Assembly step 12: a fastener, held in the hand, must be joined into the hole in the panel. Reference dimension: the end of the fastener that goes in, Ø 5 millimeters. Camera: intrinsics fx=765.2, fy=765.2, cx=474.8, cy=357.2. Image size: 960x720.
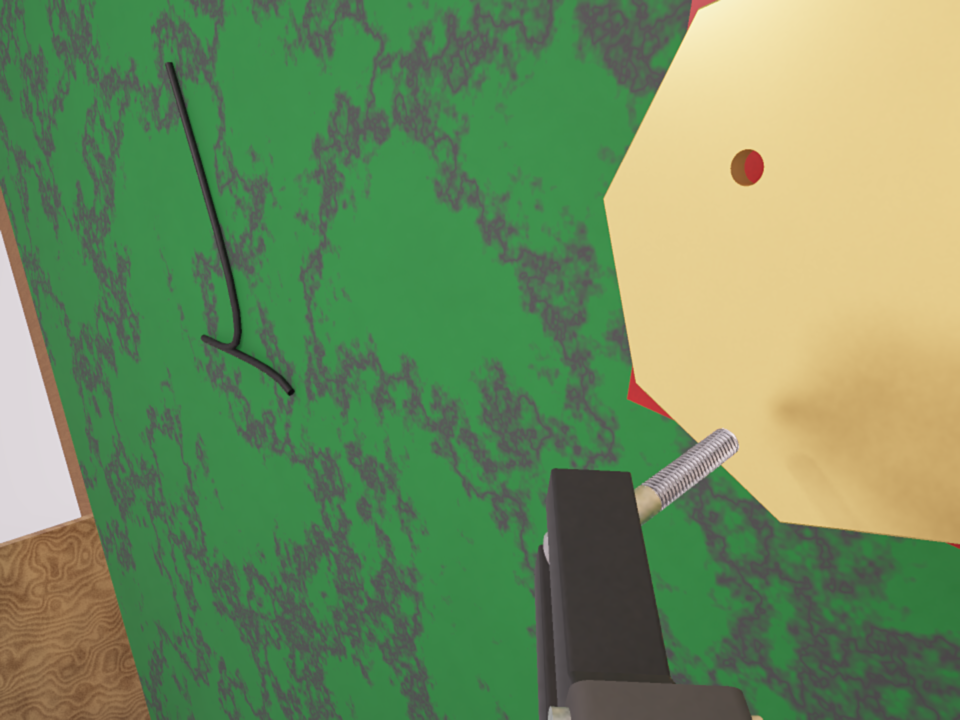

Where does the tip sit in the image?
[726, 440]

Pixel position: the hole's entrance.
[746, 167]

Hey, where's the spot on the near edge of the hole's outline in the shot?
[763, 159]

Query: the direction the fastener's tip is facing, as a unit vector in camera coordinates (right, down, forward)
[0.77, -0.39, 0.51]

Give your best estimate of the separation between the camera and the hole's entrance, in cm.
13.6 cm

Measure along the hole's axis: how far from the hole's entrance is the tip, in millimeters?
10.1 mm

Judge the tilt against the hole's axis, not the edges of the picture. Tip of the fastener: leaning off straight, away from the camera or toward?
Toward

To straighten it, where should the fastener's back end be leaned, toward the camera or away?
It should be leaned toward the camera.

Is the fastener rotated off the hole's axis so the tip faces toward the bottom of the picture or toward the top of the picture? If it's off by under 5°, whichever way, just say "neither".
Up

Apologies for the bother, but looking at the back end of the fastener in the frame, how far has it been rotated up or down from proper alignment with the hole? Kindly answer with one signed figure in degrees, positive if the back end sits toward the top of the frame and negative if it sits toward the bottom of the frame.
-9°

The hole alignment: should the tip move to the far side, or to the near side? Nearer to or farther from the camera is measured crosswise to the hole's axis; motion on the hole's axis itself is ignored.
Near side
